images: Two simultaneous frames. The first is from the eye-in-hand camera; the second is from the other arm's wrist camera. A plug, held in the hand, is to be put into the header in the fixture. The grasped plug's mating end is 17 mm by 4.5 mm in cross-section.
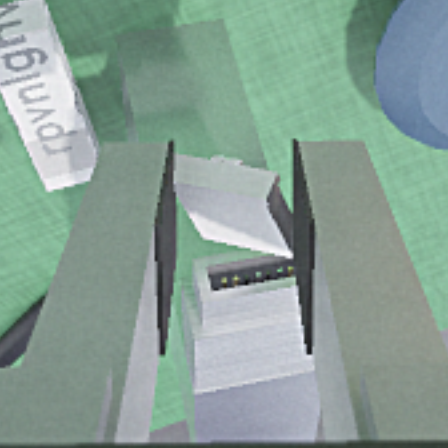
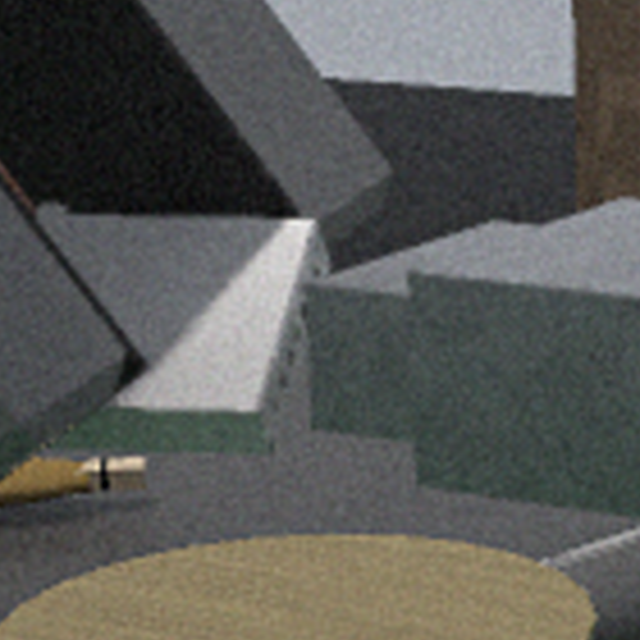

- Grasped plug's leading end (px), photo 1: [252, 237]
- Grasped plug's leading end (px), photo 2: [297, 334]
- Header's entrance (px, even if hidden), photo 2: [407, 320]
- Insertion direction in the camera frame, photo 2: [0.91, 0.12, -0.40]
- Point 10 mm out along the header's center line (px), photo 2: [281, 305]

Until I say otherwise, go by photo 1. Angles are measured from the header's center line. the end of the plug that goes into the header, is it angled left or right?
right

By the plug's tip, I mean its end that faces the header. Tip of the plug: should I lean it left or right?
Left.

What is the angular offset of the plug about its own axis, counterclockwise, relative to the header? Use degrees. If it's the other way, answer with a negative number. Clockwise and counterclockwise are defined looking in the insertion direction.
-35
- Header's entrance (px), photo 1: [258, 269]
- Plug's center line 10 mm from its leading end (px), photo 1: [236, 207]
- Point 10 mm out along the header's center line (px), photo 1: [259, 238]
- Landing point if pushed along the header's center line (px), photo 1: [251, 262]
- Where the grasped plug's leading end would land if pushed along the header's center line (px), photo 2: [401, 347]
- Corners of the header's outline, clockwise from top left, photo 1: [205, 266], [302, 248], [310, 273], [211, 291]

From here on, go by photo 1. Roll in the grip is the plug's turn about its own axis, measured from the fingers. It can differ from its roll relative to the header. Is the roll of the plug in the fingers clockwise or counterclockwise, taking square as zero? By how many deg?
23 degrees clockwise
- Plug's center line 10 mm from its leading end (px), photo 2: [152, 331]
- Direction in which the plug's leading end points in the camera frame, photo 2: [0.99, 0.02, -0.12]

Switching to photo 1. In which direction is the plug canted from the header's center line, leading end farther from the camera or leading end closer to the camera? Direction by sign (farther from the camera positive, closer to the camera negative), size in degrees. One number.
4

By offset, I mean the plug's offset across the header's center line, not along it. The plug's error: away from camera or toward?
Away from the camera.

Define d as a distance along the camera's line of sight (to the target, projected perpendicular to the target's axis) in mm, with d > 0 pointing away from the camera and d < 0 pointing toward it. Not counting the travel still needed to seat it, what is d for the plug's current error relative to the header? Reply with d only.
1
